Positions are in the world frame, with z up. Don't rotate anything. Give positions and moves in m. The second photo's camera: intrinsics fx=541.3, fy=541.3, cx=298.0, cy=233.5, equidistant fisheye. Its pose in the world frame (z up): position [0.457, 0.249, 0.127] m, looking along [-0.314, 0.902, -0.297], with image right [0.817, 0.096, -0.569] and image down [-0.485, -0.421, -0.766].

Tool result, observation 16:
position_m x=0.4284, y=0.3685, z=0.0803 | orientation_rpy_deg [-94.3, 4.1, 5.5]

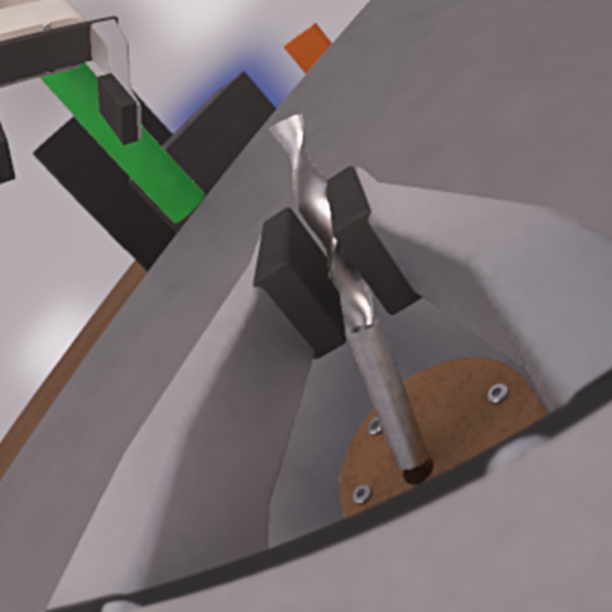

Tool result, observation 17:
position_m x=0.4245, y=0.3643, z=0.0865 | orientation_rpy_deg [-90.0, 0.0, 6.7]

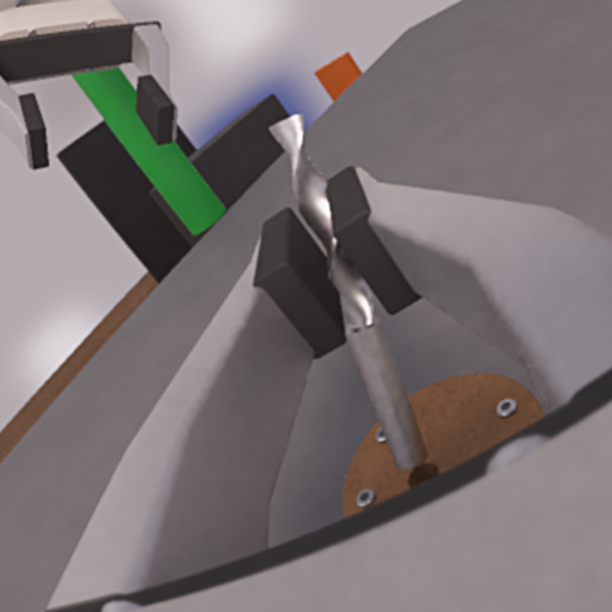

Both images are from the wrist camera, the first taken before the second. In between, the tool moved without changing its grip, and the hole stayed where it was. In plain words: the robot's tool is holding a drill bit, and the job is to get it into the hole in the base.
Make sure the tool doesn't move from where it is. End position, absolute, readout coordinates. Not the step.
x=0.4245, y=0.3643, z=0.0865
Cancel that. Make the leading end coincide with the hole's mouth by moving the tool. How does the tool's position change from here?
x=-0.0001, y=-0.0011, z=-0.0059
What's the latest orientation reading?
[-90.0, 0.0, 6.7]
